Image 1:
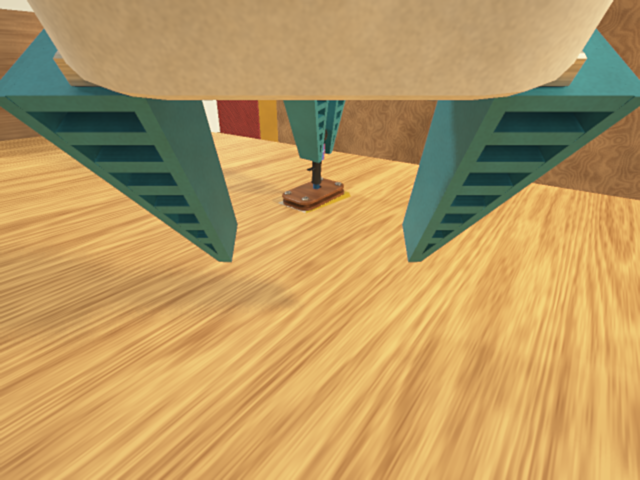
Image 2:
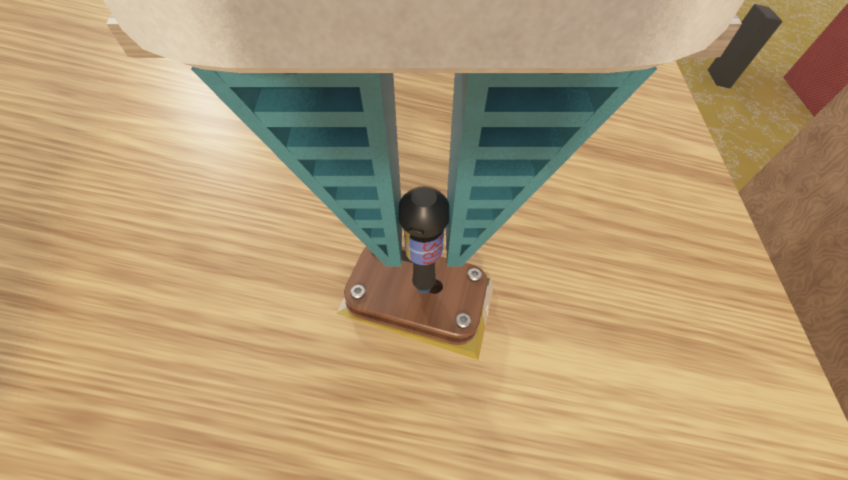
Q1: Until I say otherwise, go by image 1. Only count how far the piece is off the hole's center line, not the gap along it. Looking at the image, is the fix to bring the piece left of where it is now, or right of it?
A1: The fix is to bring it right.
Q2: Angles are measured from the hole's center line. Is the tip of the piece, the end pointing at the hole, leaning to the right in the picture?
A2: No
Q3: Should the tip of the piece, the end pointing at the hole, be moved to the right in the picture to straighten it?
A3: Yes
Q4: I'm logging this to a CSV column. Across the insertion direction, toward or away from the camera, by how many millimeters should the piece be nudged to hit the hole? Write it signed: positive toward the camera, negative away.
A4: -3
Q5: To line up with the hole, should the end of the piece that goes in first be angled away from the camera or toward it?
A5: toward
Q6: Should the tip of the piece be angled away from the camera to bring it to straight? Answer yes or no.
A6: no
